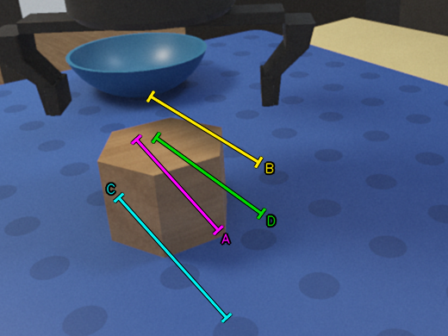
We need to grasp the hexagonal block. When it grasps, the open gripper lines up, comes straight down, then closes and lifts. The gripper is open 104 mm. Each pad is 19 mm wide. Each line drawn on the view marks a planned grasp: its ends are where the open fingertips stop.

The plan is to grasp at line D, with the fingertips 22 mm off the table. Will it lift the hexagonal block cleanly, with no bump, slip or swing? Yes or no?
Yes
